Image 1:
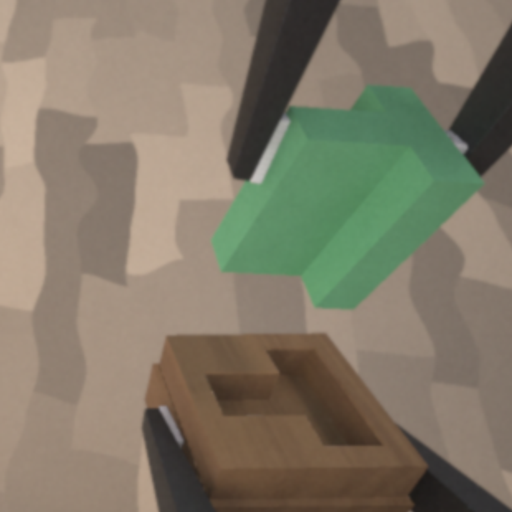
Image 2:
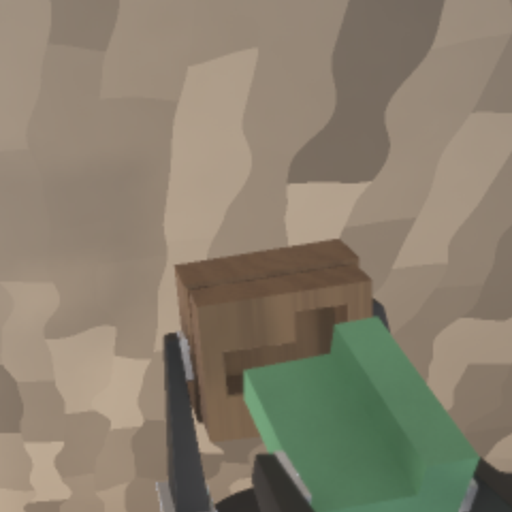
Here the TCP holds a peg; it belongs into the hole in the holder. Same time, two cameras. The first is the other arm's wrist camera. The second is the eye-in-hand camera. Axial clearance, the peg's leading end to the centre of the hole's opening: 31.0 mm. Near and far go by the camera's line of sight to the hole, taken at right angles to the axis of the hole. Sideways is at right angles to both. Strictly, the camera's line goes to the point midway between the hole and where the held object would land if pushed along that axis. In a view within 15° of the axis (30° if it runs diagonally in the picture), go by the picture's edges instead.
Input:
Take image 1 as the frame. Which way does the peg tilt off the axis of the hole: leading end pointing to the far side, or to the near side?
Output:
Far side

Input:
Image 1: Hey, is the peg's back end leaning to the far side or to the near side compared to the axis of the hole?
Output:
Near side

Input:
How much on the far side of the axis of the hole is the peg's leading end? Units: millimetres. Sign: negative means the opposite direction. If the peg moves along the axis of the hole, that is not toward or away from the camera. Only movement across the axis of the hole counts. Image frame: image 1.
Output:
12.0

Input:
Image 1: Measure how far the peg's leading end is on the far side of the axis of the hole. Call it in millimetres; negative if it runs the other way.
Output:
12.0

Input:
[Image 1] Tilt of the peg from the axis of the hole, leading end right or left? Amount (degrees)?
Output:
Left, 13.5 degrees

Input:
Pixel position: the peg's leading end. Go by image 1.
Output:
(273, 258)

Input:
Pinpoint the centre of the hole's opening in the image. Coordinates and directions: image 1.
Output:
(280, 392)

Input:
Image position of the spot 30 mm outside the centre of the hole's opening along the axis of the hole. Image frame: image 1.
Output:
(319, 301)

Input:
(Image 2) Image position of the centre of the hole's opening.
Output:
(286, 366)

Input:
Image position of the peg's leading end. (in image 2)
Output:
(306, 372)

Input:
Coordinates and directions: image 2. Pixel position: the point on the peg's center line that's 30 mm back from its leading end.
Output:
(362, 473)

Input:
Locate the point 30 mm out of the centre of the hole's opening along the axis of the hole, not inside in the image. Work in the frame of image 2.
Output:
(322, 425)

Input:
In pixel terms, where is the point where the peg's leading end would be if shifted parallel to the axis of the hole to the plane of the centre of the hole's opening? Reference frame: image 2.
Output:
(270, 317)

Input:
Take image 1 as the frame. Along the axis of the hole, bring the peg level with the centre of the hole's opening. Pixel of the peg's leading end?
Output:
(242, 349)
